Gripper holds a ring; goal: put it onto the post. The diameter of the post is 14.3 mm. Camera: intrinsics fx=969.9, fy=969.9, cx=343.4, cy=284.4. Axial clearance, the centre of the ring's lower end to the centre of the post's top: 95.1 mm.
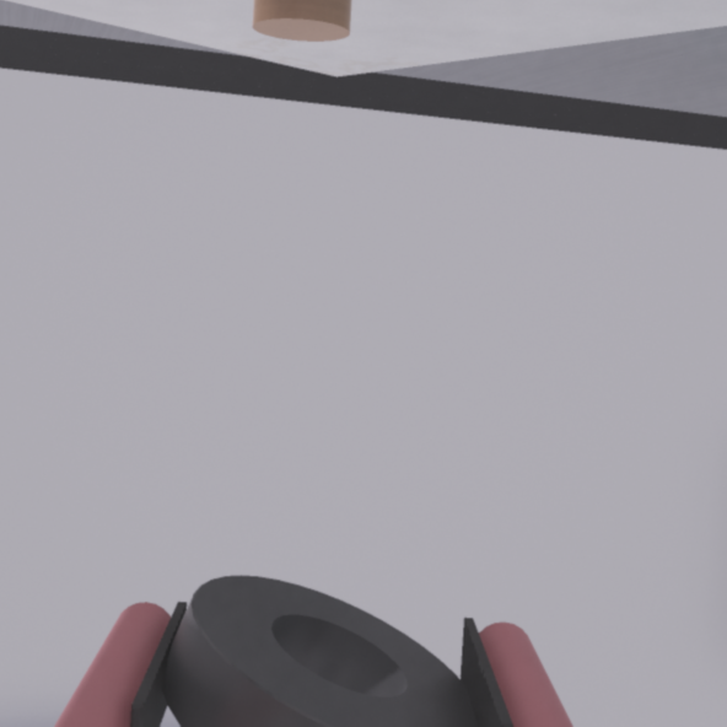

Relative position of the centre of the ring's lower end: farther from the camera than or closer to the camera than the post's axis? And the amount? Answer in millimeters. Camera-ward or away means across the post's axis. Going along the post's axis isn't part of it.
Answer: farther, 7 mm

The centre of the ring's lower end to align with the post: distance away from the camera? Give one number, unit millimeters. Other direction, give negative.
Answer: -7
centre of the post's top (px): (301,30)
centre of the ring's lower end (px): (339,653)
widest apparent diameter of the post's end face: 98 px
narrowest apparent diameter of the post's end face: 22 px
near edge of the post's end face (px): (299,19)
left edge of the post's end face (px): (252,27)
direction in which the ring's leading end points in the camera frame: [0.39, -0.92, -0.02]
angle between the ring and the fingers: 90°
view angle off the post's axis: 77°
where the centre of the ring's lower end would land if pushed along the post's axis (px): (376,46)
